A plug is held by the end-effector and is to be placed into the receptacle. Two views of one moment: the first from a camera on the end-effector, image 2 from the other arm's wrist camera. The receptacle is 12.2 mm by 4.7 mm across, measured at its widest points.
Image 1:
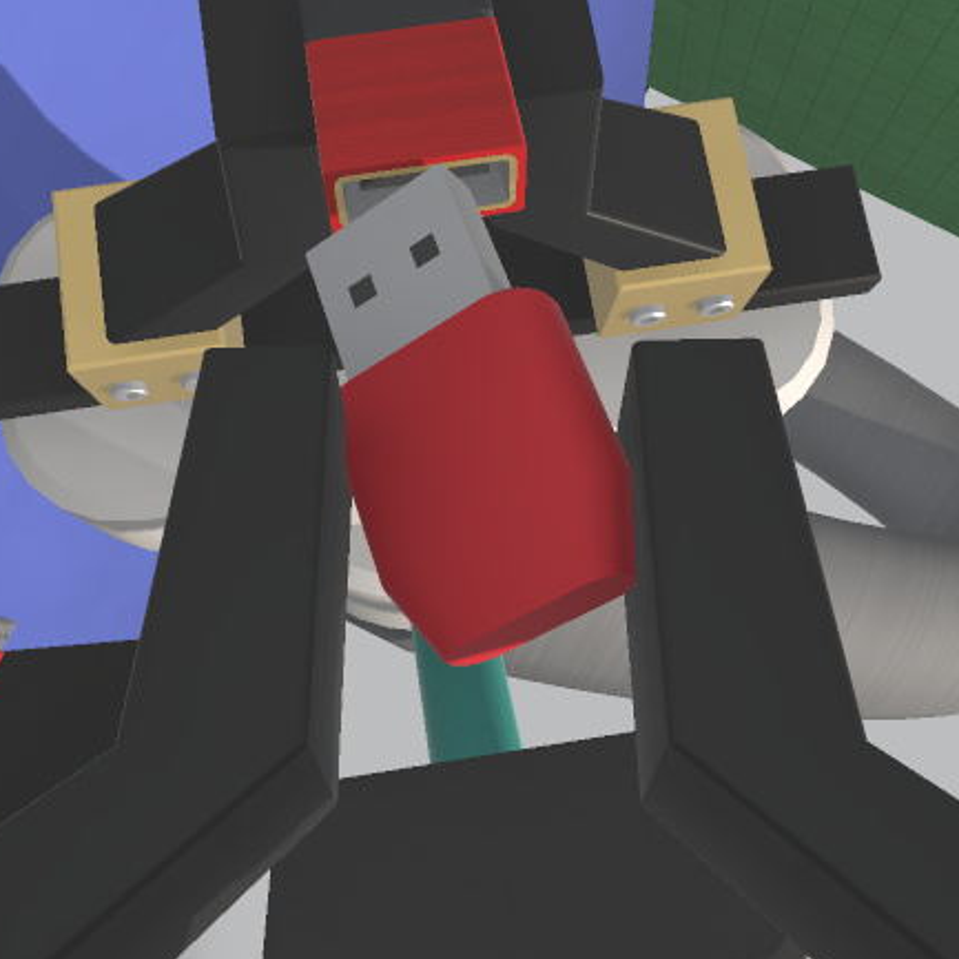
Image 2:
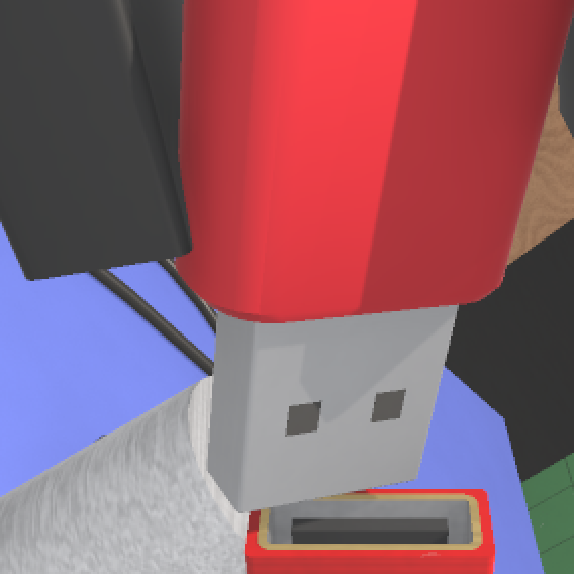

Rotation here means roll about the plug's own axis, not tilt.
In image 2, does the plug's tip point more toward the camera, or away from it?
away

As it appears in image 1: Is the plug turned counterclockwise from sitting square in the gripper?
yes
